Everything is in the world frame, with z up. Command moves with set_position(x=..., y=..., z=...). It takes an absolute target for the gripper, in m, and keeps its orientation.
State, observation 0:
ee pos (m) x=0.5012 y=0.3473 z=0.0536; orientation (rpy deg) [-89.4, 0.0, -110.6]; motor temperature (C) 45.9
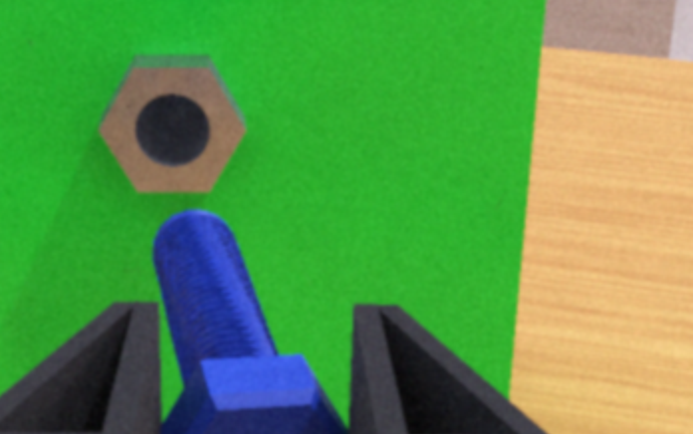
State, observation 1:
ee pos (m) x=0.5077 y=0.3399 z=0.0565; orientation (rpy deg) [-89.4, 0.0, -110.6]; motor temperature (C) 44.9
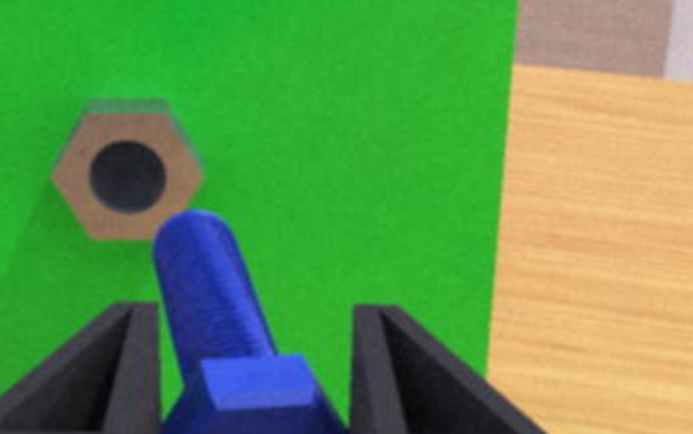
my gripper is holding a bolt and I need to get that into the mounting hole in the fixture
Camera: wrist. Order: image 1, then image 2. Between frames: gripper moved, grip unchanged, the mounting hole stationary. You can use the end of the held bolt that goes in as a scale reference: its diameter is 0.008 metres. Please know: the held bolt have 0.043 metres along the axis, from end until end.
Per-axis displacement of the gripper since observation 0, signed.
x=0.0065 y=-0.0074 z=0.0029

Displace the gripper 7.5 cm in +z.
set_position(x=0.5077, y=0.3399, z=0.1315)
